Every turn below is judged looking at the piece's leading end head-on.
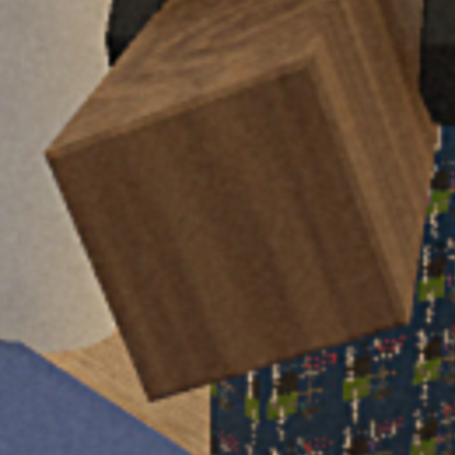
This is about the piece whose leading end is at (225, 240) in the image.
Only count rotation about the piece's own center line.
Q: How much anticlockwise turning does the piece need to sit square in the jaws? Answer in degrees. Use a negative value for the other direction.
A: -21
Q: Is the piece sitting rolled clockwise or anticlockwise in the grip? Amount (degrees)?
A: anticlockwise, 21 degrees
